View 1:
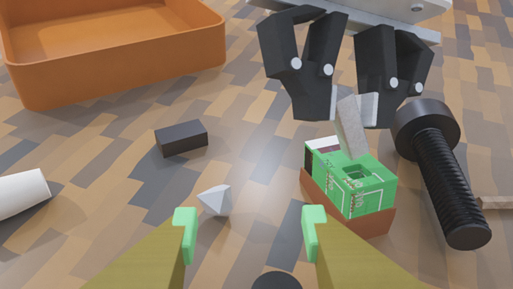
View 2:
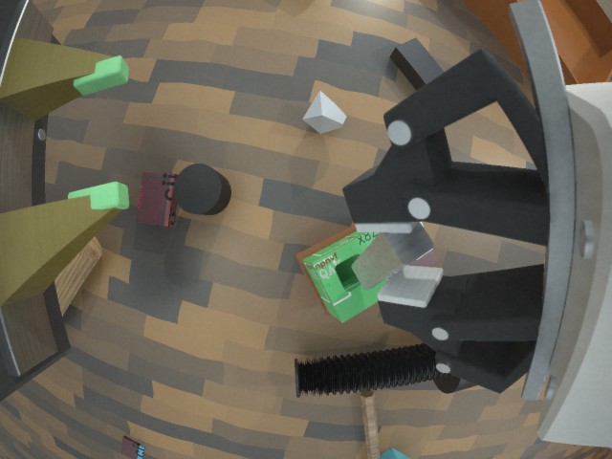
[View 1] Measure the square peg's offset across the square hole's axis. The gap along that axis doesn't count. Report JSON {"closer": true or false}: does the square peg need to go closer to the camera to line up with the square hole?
{"closer": true}
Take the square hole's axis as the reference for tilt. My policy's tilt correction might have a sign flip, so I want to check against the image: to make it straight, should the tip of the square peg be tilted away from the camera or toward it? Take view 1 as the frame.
The tip should be tilted toward the camera.
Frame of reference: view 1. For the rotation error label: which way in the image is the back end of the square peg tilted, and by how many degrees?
Left, 18°
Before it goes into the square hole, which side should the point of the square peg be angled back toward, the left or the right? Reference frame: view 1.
It should be angled back toward the left.
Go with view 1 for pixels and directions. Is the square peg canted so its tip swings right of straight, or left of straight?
Right
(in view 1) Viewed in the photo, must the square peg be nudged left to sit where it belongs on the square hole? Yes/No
No
